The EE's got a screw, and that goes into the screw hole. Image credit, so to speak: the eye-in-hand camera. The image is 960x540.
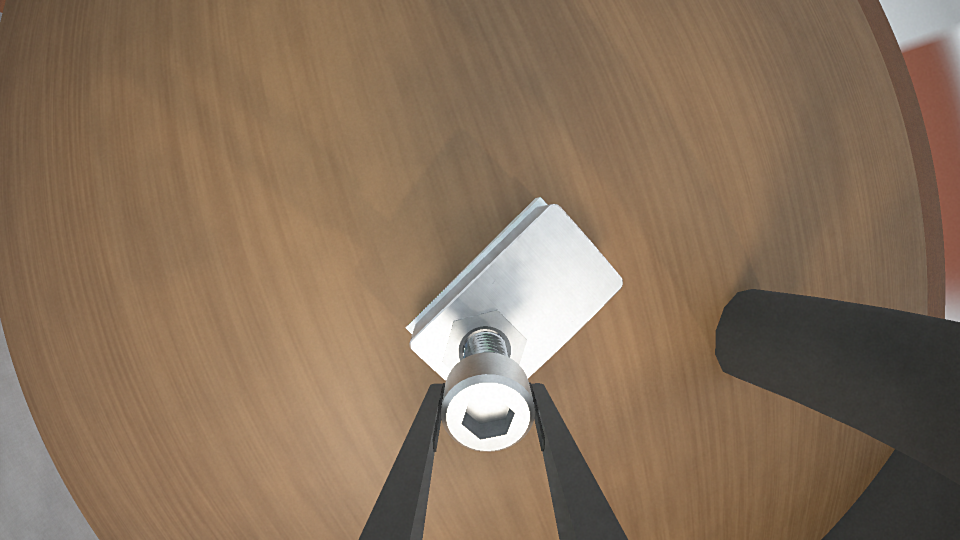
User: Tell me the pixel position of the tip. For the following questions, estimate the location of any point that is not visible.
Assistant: [485, 350]
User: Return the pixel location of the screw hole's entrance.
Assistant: [484, 351]
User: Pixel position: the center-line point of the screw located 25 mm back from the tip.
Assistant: [486, 375]
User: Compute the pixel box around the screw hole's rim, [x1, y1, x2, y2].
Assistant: [462, 330, 506, 372]
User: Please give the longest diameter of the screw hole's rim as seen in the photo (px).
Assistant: 44
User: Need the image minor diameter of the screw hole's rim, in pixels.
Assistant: 41
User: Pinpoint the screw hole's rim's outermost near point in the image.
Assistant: [479, 331]
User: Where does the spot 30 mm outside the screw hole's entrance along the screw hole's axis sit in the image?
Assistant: [491, 376]
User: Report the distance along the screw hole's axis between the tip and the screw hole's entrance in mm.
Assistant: 3.5 mm
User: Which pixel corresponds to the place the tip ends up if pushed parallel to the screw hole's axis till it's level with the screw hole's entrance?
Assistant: [485, 348]
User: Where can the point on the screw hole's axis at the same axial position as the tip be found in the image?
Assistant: [485, 354]
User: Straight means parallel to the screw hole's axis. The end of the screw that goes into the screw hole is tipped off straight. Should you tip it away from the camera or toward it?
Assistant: away
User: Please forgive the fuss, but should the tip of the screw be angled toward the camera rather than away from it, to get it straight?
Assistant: No
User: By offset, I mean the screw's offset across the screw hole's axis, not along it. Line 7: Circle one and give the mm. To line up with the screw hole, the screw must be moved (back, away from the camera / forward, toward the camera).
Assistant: Back, away from the camera, 1.7 mm
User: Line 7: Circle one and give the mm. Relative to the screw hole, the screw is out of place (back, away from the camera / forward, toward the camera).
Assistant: Forward, toward the camera, 1.7 mm
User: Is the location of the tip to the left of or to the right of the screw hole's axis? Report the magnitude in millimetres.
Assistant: 0.5 mm right
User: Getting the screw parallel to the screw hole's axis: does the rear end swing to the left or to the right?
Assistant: Right
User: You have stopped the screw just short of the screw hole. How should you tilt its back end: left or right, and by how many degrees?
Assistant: Right, 5°
